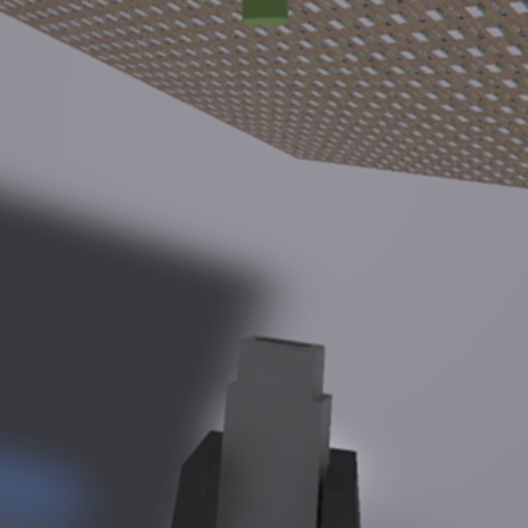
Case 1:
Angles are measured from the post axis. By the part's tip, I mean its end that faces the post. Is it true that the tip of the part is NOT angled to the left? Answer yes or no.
yes

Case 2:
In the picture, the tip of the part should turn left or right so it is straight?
left

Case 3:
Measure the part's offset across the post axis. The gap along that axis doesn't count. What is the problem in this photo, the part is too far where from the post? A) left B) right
B

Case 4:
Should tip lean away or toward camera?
away

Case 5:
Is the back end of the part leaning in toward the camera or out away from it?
away
